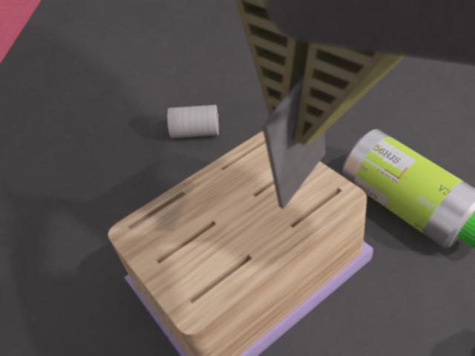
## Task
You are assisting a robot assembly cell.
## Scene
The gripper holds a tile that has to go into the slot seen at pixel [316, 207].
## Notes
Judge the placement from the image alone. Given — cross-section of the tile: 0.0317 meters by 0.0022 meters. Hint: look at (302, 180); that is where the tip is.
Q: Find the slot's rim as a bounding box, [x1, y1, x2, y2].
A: [288, 187, 342, 228]

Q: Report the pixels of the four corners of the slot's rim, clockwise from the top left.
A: (288, 224), (338, 187), (342, 190), (292, 228)

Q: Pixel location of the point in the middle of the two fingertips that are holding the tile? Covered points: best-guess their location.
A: (296, 134)

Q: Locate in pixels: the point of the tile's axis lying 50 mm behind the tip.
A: (293, 100)

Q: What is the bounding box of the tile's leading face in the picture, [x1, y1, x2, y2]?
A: [279, 152, 325, 209]

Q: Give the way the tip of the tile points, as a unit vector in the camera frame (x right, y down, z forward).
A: [0.17, 0.53, 0.83]

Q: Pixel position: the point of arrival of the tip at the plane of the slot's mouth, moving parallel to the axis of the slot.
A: (305, 222)

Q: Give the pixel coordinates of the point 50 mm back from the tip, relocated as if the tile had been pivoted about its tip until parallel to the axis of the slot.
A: (296, 79)

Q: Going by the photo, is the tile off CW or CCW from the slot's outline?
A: It's off 13° CCW.

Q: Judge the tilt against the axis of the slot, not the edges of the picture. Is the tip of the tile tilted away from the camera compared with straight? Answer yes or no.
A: yes

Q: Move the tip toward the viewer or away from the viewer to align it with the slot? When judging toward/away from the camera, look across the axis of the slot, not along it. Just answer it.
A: away

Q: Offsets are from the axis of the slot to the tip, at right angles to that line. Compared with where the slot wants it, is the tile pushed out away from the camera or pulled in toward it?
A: Pulled in
